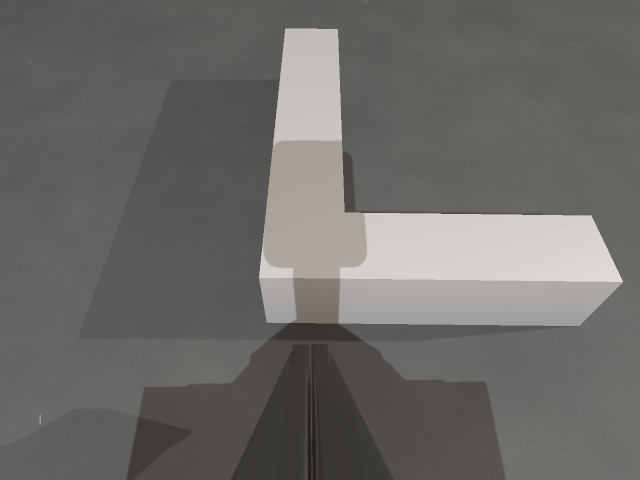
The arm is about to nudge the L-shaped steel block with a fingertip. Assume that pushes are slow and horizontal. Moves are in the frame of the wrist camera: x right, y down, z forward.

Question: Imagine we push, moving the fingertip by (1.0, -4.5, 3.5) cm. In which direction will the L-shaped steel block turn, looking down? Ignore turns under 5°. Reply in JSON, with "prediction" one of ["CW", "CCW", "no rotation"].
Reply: {"prediction": "no rotation"}
